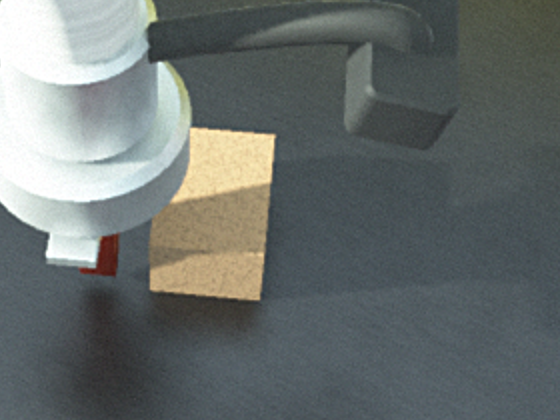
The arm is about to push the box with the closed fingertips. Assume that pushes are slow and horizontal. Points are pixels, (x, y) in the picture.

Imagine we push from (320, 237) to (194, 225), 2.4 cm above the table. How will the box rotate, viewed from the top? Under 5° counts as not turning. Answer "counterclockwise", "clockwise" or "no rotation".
clockwise
